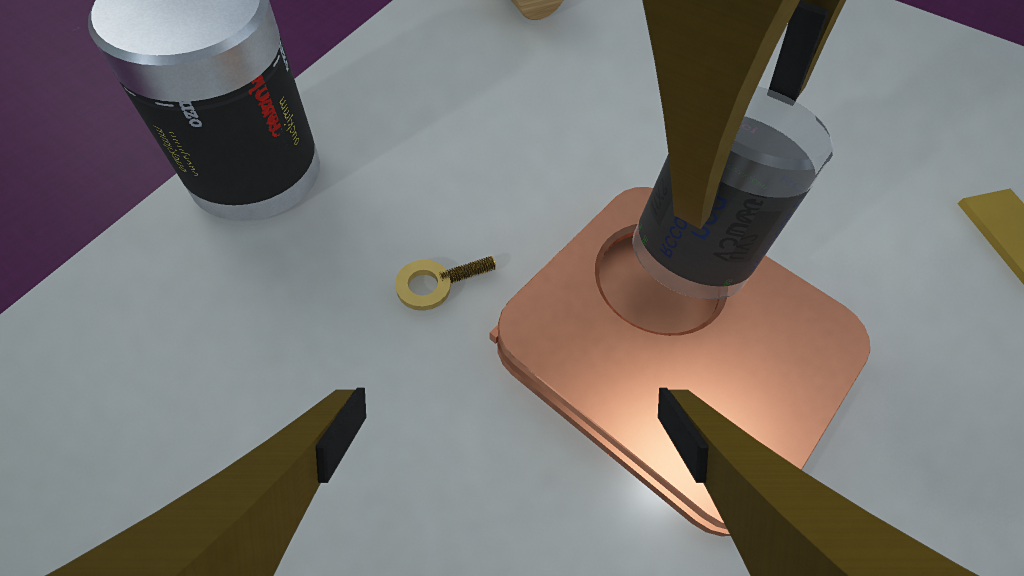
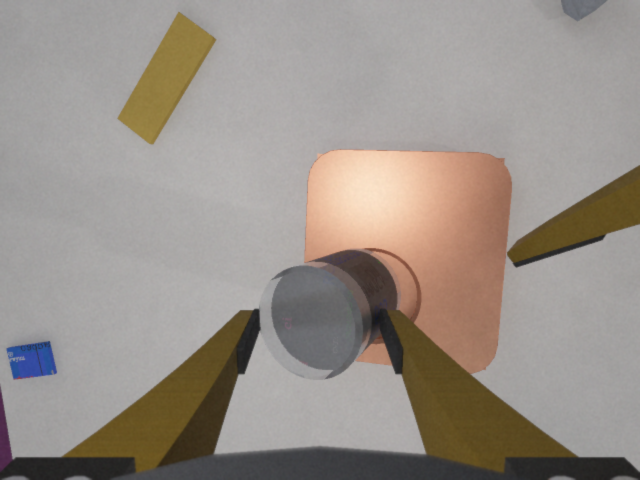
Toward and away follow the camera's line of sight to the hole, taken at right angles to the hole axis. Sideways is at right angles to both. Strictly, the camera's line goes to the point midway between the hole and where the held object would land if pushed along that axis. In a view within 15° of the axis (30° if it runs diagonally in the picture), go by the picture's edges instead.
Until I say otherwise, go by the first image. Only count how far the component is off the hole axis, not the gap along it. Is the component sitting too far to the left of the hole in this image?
No

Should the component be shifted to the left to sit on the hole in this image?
Yes

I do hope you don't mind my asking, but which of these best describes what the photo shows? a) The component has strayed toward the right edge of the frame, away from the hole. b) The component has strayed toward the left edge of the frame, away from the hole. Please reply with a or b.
a

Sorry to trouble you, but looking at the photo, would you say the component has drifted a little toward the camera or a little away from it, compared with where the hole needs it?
away

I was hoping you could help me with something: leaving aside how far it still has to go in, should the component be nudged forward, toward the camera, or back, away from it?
forward

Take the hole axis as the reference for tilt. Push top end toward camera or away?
toward

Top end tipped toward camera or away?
away
